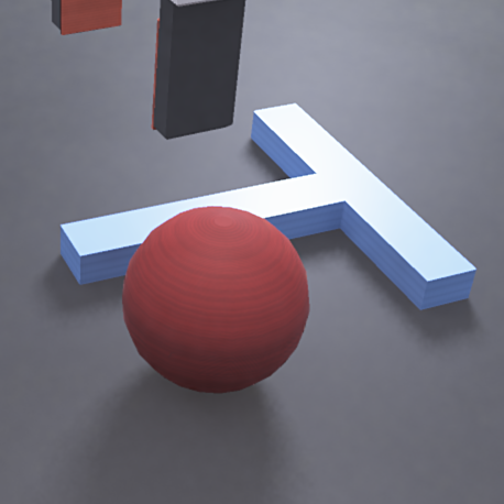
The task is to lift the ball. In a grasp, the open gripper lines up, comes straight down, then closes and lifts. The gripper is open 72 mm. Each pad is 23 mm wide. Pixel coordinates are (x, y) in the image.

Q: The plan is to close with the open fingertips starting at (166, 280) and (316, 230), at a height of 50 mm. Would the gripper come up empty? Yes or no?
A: Yes
